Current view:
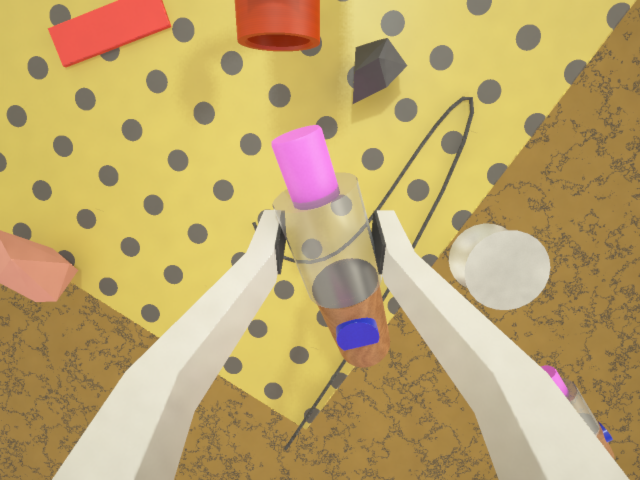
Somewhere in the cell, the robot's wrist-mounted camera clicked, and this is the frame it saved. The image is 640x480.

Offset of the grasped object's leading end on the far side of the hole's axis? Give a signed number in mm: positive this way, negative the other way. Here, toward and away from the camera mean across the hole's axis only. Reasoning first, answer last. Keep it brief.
Tip at (295, 134), hole at (279, 43)
Gap along the axis ≈ 27.4 mm
Pushed straight in, it lands at (293, 46)
Its miss has a component of 3.4 px away from the camera
Scale that way ≈ 0.71 px/mm
Offset = 3.4 / 0.71 = 4.8 mm
Final answer: 4.8
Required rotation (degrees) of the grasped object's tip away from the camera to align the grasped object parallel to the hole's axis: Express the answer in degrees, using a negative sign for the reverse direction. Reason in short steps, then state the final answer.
If it were straight, the grasped object would be seen about 91° from end-on
It's seen about 100° from end-on
Its tail end leans 100 - 91 = 9° away from the camera, so its tip points toward the camera
Final answer: 9
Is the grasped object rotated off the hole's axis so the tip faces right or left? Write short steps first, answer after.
Tip at (295, 134)
50 mm back along its center line: (333, 249)
If it were straight, that would be at (298, 264)
The difference has a component of 36.9 px right
At about 2.43 px/mm, that's 36.9 / 2.43 = 15.2 mm
Its tail end leans asin(15.2 / 50) = 18° that way, so its tip points left
Final answer: left
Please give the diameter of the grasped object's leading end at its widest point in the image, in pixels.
50 px
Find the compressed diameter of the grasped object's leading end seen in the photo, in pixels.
9 px
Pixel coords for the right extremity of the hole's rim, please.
(310, 43)
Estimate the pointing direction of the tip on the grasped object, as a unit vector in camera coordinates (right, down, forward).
[-0.29, -0.84, -0.46]
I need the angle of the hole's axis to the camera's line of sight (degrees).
78°
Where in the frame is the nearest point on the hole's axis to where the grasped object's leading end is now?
(282, 134)
